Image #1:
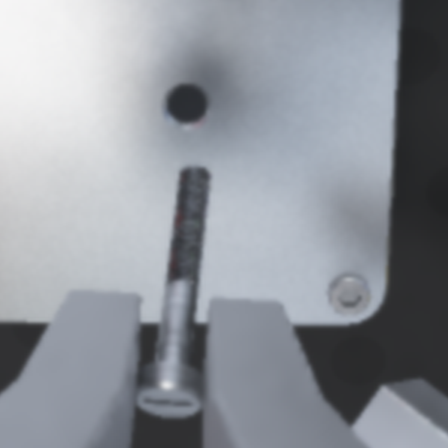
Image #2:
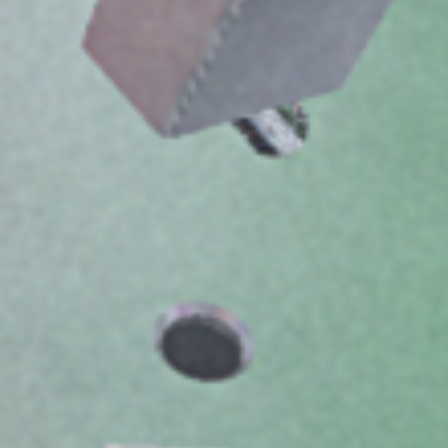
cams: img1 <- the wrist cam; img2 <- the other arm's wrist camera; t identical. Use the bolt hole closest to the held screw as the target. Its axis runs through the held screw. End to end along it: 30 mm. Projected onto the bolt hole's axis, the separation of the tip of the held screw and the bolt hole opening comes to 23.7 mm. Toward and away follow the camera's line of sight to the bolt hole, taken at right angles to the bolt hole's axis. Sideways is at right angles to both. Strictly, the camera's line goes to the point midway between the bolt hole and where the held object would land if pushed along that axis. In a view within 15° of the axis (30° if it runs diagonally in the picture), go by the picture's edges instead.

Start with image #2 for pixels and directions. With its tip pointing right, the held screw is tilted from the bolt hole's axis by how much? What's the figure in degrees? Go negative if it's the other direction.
24

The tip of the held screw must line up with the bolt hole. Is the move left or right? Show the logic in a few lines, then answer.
Tip at (279, 130), bolt hole at (203, 341)
Gap along the axis ≈ 23.7 mm
Pushed straight in, it lands at (216, 357)
Its miss has a component of 16.0 px right
Scale that way ≈ 15.34 px/mm
Offset = 16.0 / 15.34 = 1.0 mm
So: Left

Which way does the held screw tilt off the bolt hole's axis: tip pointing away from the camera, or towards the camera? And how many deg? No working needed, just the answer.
Away, 23 degrees
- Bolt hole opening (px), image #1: (187, 107)
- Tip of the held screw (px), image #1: (195, 173)
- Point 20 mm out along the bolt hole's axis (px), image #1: (184, 161)
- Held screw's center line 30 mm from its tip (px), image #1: (168, 400)
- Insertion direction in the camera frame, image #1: [0.03, -0.35, 0.94]
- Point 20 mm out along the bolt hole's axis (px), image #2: (254, 152)
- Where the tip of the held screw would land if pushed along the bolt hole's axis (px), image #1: (197, 107)
